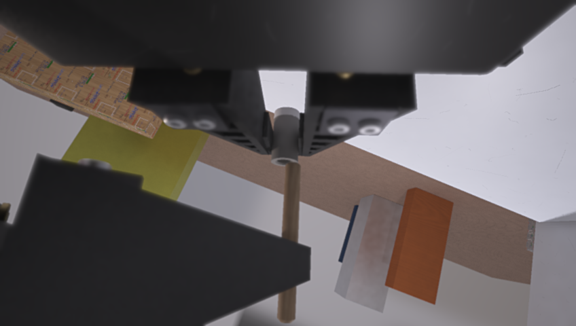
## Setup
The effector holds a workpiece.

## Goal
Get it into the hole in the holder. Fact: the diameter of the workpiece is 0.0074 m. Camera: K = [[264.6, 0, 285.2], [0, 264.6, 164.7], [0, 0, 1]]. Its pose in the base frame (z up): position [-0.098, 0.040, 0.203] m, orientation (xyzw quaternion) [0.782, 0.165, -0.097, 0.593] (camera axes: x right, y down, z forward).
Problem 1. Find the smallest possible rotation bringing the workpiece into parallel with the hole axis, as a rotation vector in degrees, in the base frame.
[0, 0, 0]
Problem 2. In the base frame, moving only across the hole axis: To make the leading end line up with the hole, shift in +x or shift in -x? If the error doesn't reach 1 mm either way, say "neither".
-x
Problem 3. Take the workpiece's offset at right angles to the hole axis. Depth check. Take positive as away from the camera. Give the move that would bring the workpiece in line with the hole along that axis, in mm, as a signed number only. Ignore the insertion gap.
+15.9
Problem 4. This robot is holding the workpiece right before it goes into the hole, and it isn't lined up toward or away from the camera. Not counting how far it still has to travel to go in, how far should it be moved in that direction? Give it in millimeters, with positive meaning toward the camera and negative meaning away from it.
-15.9 mm
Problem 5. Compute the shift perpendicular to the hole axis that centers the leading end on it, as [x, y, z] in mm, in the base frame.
[-1.9, -16.3, 1.3]
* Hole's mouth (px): (284, 162)
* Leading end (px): (293, 163)
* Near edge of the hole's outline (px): (284, 159)
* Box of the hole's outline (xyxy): [276, 159, 292, 164]
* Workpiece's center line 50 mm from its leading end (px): (288, 277)
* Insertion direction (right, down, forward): [0.05, -0.95, 0.29]
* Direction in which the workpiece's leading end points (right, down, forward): [0.05, -0.95, 0.29]
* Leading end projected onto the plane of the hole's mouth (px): (293, 152)
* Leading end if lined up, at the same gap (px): (283, 171)
